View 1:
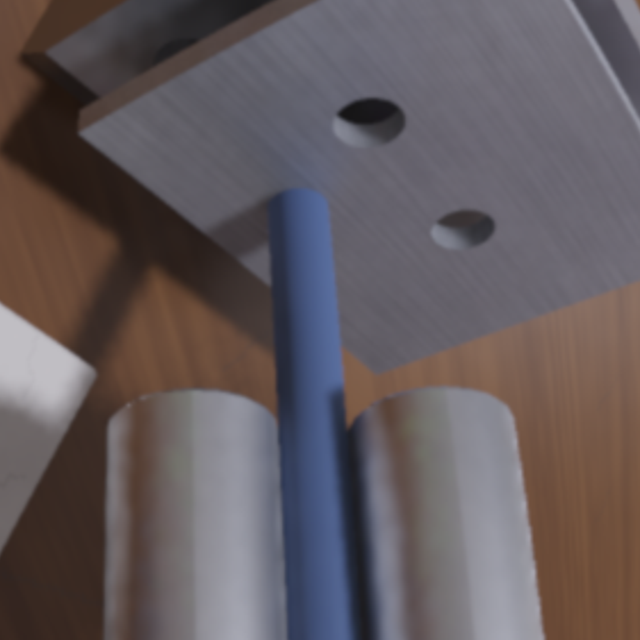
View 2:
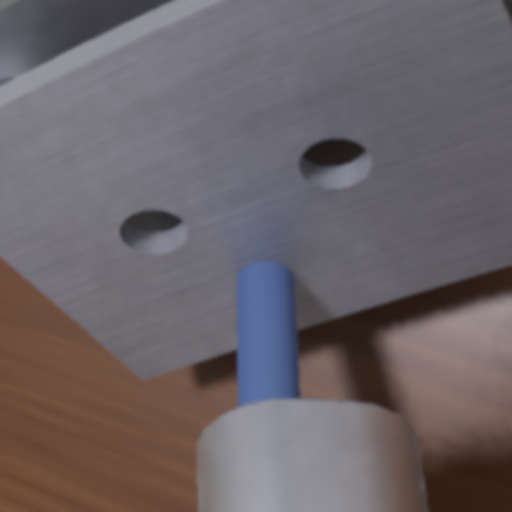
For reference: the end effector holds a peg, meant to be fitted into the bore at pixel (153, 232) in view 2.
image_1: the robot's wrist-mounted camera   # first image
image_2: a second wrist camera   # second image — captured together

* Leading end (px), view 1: [297, 208]
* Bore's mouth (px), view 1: [369, 123]
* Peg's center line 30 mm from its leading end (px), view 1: [320, 574]
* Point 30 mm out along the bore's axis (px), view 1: [419, 511]
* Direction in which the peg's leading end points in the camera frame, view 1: [0.00, -0.90, 0.43]
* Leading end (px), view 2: [265, 280]
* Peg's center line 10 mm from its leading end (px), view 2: [268, 384]
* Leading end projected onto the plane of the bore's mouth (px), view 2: [265, 278]
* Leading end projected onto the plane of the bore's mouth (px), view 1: [297, 206]
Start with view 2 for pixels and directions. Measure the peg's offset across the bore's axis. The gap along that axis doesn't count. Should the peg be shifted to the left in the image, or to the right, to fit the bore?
It should be shifted to the left.
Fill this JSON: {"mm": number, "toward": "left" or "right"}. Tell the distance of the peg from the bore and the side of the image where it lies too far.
{"mm": 8.6, "toward": "right"}
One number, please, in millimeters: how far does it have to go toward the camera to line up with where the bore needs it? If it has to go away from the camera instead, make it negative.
+5.8 mm
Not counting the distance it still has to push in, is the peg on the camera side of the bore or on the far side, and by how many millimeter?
On the far side, 5.8 mm.
